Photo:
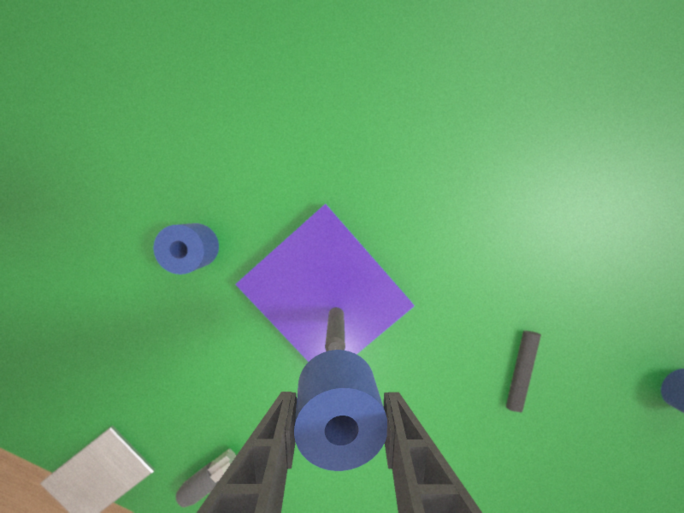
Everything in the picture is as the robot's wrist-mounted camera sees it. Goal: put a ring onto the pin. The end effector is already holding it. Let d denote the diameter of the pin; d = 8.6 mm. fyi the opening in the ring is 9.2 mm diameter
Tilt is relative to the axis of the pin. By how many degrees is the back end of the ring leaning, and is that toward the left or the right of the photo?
4°, toward the right.
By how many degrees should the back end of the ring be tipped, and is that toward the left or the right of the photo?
4°, toward the left.
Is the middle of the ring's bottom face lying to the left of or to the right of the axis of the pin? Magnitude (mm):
right, 1 mm
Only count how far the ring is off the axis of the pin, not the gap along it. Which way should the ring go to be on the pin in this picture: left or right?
left
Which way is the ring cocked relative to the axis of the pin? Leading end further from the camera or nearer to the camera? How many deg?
nearer, 3°
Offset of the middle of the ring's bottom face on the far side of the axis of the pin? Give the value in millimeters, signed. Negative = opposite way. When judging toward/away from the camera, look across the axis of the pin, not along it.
0
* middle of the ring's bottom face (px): (336, 384)
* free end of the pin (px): (335, 348)
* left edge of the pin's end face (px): (328, 348)
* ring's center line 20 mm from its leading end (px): (341, 426)
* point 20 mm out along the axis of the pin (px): (334, 371)
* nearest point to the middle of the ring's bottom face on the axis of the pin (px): (333, 383)
